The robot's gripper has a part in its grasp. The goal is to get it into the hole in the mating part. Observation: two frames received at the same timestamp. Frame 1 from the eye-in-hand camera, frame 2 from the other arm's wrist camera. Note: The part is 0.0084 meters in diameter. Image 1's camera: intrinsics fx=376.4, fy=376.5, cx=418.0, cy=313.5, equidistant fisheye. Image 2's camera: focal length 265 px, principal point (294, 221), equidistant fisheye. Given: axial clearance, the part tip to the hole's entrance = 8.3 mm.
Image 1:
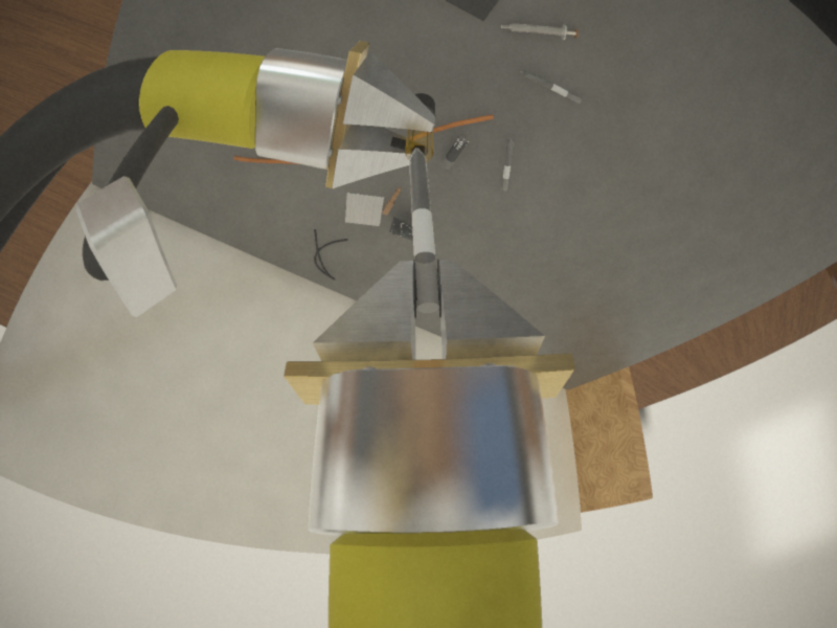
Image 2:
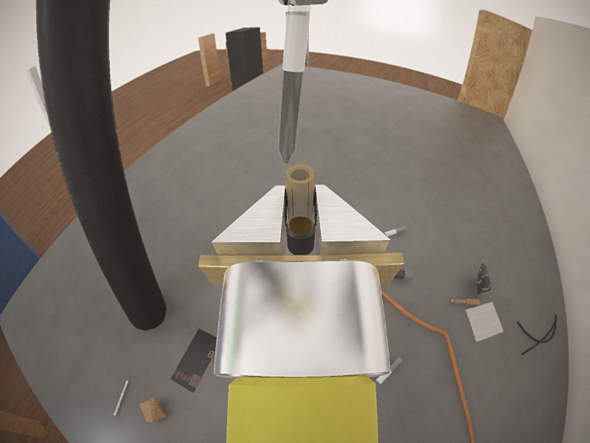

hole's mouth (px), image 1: (419, 152)
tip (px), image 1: (416, 149)
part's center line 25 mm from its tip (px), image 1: (419, 183)
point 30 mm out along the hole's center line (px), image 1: (417, 186)
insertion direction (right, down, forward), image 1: [0.02, -0.84, 0.55]
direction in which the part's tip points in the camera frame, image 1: [-0.05, -0.90, 0.43]
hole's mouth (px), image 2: (300, 173)
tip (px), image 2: (285, 164)
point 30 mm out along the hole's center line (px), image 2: (299, 119)
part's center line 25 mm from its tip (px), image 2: (289, 114)
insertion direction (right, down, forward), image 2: [0.02, 0.64, 0.77]
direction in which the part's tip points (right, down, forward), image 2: [-0.08, 0.72, 0.69]
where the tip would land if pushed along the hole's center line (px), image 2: (286, 177)
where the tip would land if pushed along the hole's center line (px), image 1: (417, 141)
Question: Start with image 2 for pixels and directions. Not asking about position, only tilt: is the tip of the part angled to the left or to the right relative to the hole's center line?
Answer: left
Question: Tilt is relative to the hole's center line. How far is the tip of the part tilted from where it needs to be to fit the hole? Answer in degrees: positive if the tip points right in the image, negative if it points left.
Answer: -6°
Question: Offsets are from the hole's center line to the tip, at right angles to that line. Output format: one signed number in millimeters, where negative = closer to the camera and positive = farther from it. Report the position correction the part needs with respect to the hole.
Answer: 3
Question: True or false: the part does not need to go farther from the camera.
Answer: False
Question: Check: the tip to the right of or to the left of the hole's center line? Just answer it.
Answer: left
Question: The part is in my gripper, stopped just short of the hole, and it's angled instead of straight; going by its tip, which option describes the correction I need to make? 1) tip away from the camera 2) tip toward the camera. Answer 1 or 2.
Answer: 1
